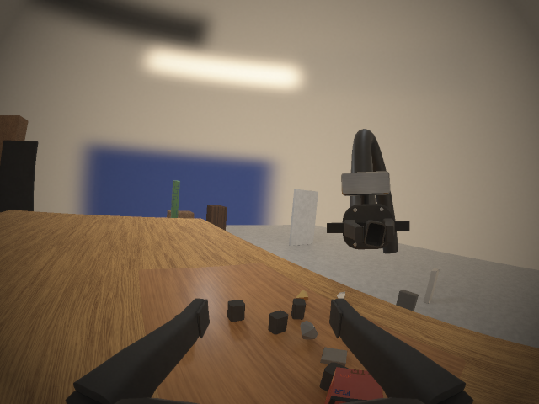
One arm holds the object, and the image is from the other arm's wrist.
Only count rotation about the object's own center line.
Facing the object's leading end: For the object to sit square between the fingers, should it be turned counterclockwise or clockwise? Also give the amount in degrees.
Counterclockwise, 12 deg
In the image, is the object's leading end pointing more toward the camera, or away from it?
Toward
